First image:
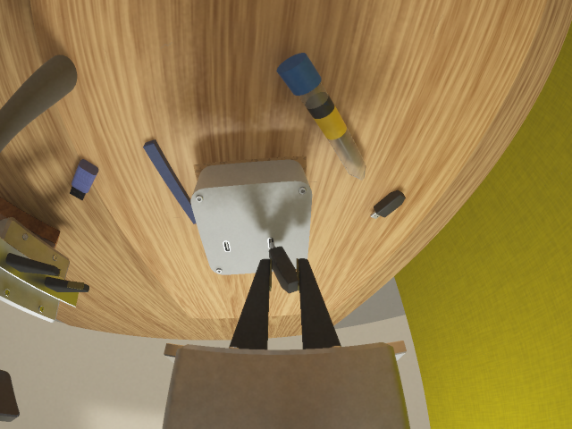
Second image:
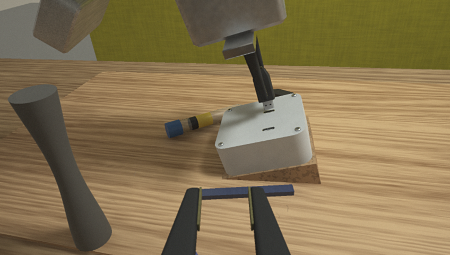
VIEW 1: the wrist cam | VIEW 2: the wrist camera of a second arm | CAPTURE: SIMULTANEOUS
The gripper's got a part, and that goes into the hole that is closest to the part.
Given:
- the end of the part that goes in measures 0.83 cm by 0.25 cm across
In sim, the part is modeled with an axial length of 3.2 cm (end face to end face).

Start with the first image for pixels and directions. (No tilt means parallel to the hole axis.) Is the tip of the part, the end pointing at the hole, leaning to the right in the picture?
No
